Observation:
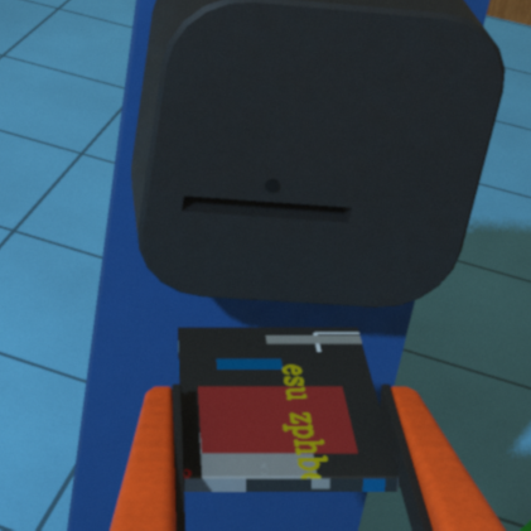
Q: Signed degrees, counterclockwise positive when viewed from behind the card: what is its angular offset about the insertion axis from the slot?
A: +7

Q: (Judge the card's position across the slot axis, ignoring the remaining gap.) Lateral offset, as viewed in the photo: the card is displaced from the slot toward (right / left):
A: Left

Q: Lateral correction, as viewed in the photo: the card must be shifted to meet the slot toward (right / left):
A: Right

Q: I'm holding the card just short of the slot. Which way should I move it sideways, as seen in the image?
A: Right.

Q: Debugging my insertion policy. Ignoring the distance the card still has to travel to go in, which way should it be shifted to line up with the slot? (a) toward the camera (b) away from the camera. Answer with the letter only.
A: a

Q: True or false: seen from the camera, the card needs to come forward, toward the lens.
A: True

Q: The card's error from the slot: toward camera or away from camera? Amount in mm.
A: Away from camera, 8 mm.

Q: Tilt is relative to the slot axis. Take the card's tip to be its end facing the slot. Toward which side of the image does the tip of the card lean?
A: Right

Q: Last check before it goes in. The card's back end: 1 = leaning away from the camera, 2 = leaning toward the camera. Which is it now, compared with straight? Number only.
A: 2
